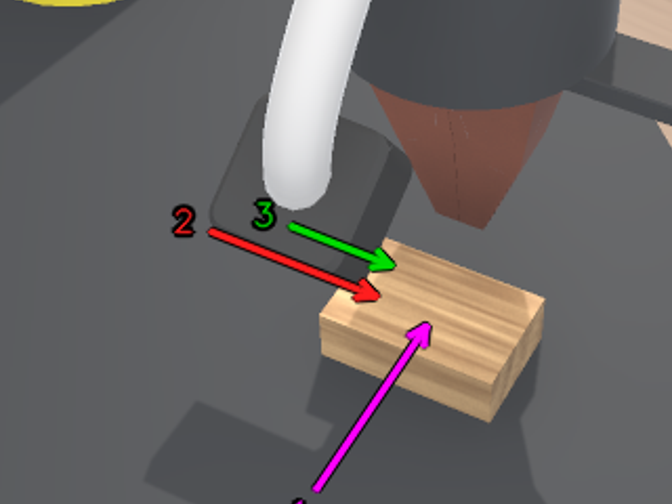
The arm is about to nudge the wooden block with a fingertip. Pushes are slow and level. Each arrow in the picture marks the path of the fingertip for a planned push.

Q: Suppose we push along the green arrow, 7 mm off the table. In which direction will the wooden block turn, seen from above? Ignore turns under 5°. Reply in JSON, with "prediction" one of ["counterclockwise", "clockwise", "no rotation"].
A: {"prediction": "clockwise"}
